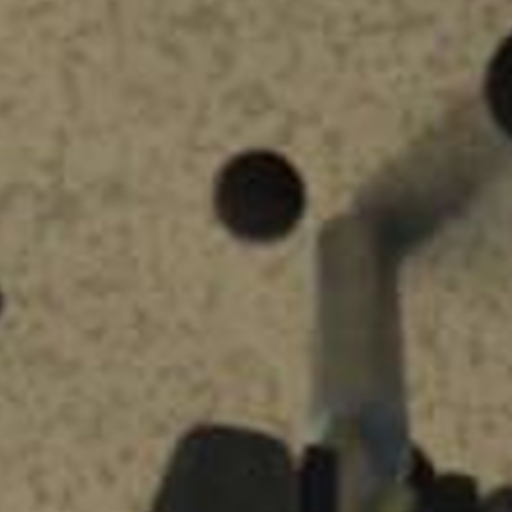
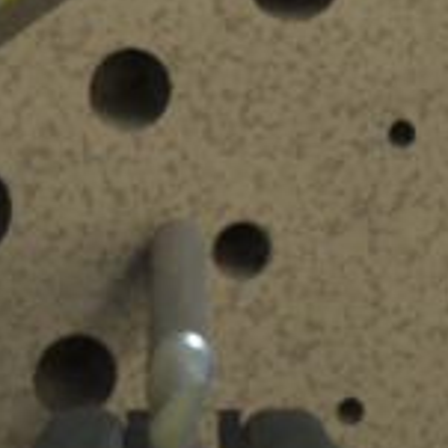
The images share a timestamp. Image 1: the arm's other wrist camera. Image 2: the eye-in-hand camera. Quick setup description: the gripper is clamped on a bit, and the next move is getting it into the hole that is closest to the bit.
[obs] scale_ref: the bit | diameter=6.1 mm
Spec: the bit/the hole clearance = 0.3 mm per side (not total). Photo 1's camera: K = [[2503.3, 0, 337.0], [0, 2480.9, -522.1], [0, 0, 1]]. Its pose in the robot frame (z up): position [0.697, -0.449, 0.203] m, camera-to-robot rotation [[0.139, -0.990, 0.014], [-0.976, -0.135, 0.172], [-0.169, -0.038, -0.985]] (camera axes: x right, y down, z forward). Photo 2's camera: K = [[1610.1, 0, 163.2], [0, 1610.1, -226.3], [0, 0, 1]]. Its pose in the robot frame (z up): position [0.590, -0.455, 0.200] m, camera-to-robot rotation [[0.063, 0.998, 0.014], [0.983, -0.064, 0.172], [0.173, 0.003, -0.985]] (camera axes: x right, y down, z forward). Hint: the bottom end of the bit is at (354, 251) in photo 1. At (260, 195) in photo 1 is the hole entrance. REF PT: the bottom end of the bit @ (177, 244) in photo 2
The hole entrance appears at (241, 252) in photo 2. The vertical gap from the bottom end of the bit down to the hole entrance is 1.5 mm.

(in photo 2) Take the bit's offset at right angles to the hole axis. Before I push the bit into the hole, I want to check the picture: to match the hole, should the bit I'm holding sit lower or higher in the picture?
lower
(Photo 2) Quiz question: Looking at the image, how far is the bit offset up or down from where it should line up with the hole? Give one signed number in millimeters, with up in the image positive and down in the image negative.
+2 mm
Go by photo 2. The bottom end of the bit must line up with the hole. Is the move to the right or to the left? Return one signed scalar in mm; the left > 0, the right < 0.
-8
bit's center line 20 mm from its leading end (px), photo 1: (356, 348)
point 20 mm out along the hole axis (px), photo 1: (198, 271)
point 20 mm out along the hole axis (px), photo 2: (285, 311)
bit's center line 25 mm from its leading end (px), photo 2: (179, 321)
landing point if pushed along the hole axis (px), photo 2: (174, 240)
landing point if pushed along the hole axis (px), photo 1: (357, 245)
